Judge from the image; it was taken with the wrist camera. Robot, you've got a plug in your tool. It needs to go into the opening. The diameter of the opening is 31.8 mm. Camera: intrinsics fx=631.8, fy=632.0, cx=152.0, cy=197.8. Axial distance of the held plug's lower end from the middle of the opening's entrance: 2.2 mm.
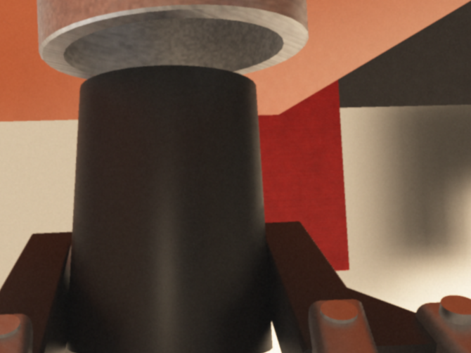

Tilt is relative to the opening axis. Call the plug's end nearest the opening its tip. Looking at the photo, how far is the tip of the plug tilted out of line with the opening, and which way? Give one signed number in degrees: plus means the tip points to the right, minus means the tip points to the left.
2°

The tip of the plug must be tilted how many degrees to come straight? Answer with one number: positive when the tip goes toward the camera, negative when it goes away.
+2°

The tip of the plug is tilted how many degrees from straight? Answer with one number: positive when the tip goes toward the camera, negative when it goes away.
-2°

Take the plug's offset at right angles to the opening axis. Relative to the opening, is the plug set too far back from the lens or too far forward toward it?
Too far back from the lens, 14.2 mm.

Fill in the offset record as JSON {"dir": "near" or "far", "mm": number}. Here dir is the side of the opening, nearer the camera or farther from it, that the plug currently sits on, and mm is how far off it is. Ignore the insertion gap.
{"dir": "far", "mm": 14.2}
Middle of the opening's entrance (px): (173, 54)
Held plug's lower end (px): (167, 90)
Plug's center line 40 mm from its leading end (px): (169, 332)
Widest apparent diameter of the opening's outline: 219 px
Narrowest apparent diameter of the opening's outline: 61 px
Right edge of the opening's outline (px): (282, 48)
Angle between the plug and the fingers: 62 deg
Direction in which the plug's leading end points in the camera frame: [0.00, -1.00, 0.09]
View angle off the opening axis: 75 deg
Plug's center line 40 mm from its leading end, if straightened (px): (179, 330)
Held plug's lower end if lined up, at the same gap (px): (173, 69)
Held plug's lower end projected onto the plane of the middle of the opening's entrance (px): (167, 77)
